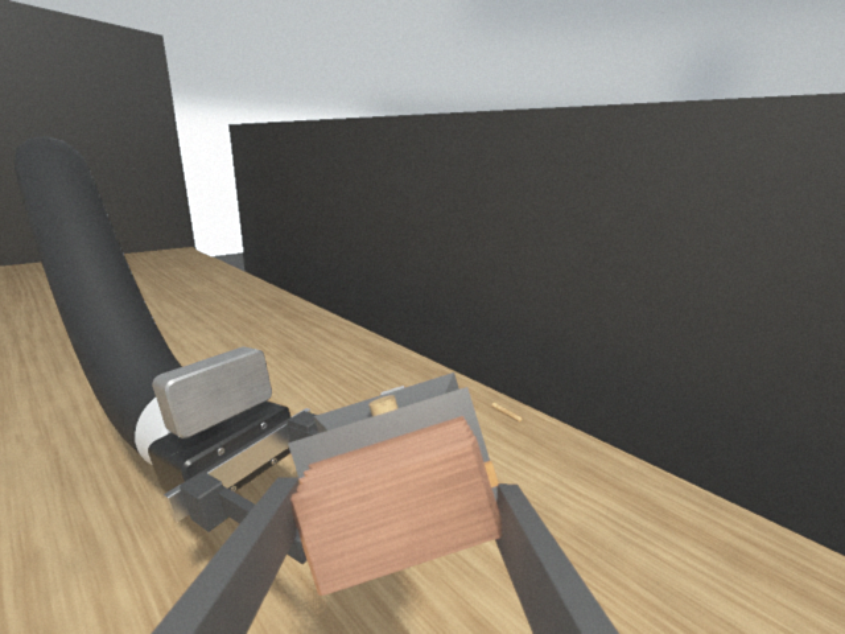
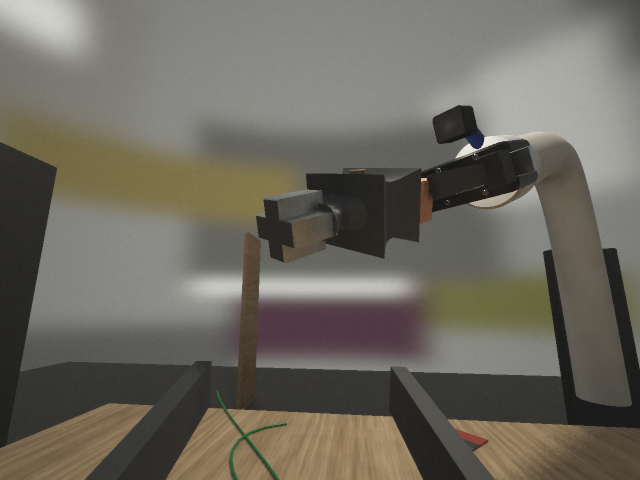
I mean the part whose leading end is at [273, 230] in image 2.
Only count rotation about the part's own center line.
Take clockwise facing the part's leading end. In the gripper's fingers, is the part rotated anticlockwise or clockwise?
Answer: clockwise
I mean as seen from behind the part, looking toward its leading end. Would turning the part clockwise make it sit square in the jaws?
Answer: yes
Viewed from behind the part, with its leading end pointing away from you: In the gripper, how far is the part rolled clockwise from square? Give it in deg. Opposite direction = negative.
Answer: -20
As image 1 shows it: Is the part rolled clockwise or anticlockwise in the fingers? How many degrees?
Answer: 20° anticlockwise
